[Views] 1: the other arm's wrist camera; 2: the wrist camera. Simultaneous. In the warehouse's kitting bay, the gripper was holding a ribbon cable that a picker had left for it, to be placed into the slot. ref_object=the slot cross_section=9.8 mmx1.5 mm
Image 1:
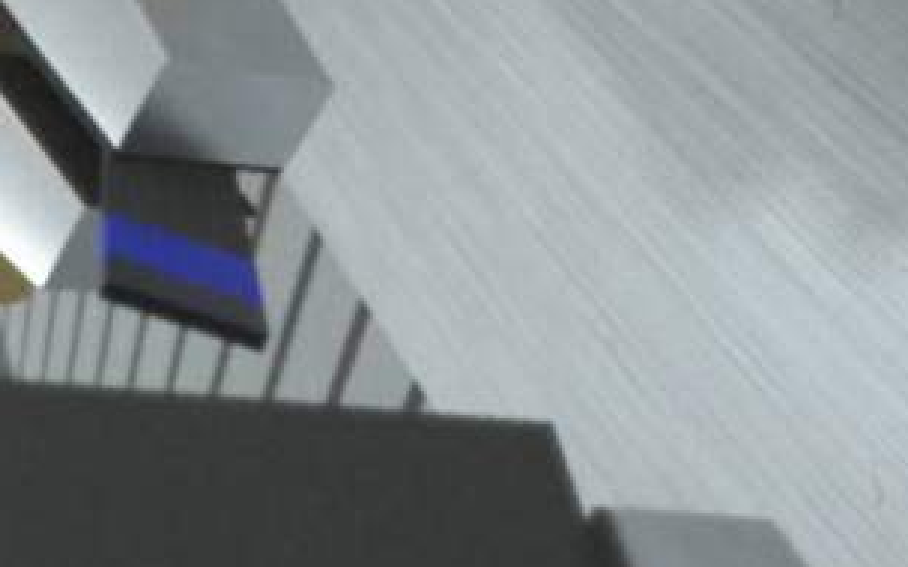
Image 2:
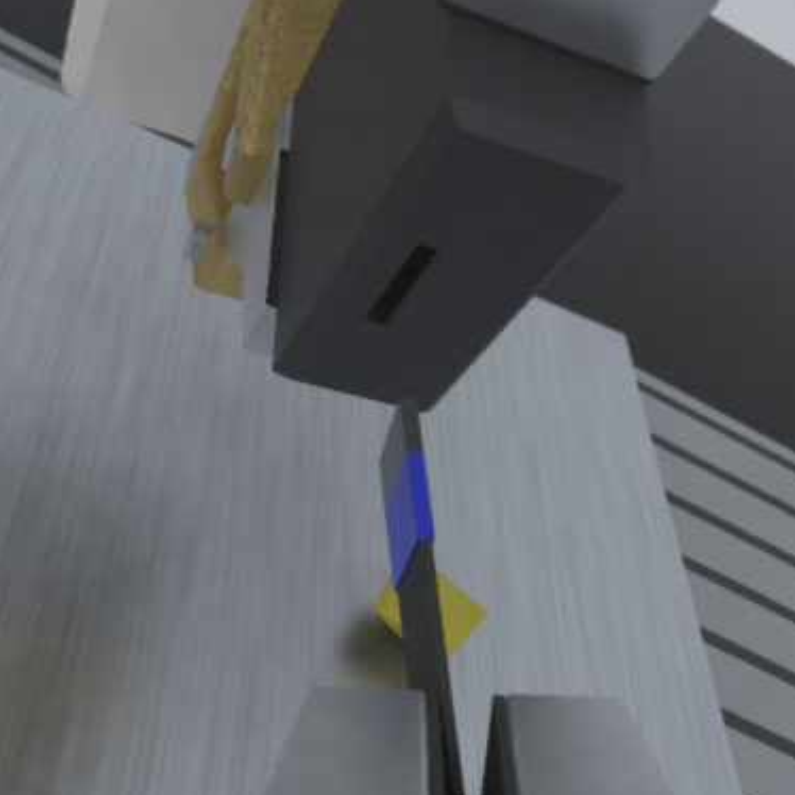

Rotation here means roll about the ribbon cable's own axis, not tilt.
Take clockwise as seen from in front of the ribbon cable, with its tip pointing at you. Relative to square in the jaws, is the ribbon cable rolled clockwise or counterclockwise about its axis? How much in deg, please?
6.3 degrees counterclockwise

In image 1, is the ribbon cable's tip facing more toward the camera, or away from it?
toward

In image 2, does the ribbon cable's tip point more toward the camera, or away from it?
away

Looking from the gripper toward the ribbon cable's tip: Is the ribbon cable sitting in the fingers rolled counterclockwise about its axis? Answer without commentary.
no
